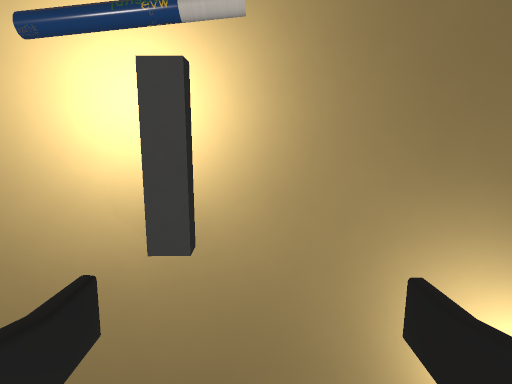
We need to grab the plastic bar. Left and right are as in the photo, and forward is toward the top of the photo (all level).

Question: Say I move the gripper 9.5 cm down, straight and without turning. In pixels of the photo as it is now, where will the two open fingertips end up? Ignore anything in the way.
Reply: [170, 226] and [335, 227]

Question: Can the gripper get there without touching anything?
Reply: Yes.

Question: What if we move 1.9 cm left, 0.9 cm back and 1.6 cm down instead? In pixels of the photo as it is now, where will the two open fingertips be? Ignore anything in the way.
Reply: [68, 308] and [334, 309]

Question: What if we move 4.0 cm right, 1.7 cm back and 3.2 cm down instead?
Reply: [231, 305] and [464, 307]
